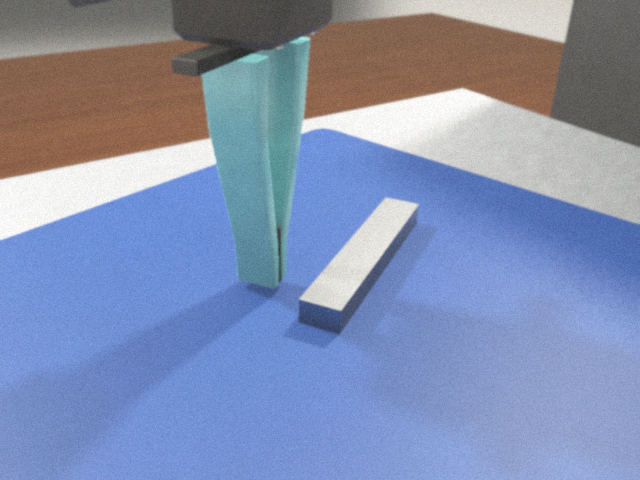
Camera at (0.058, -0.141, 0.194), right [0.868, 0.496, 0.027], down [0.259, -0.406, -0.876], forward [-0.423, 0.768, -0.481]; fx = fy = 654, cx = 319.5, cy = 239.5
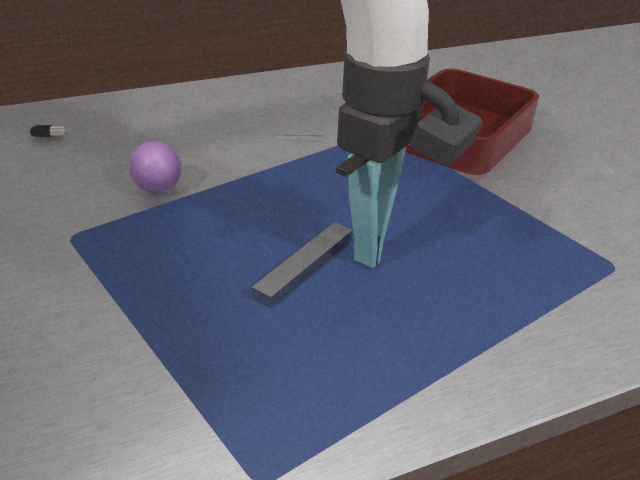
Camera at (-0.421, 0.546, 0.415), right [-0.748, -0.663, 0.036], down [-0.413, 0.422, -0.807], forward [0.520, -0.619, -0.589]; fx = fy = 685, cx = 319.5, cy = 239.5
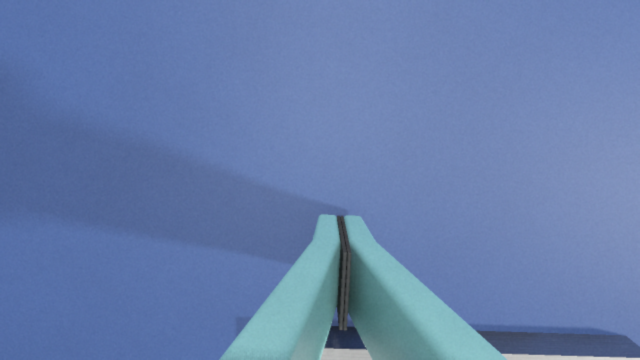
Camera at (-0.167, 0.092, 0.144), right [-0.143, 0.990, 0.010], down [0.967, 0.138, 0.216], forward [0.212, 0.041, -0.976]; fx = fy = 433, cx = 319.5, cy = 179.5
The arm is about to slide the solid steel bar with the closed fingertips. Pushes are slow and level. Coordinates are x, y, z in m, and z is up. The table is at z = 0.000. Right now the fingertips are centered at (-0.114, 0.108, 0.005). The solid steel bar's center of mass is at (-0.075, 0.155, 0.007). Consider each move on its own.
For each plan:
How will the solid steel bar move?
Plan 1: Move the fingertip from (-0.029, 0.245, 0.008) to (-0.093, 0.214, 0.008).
It slides, and turns counterclockwise by about 20° (seen from above).
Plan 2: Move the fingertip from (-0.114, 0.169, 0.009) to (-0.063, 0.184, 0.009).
It slides, and turns clockwise by about 30° (seen from above).
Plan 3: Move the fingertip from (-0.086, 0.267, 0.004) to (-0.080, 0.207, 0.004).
It slides along with almost no turn.
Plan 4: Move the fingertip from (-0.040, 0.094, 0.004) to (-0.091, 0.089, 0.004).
It slides, and turns clockwise by about 30° (seen from above).
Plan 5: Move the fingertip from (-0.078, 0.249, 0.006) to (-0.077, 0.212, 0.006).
It slides along with almost no turn.
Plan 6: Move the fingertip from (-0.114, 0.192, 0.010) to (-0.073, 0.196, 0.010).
It slides, and turns clockwise by about 20° (seen from above).
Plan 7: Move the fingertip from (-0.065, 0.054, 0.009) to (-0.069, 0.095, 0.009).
It slides along with almost no turn.
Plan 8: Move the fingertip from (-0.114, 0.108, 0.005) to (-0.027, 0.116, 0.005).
It slides, and turns counterclockwise by about 45° (seen from above).
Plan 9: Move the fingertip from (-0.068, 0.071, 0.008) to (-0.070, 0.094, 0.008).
It slides along with almost no turn.
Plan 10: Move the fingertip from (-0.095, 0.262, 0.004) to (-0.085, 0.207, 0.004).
It slides along with almost no turn.
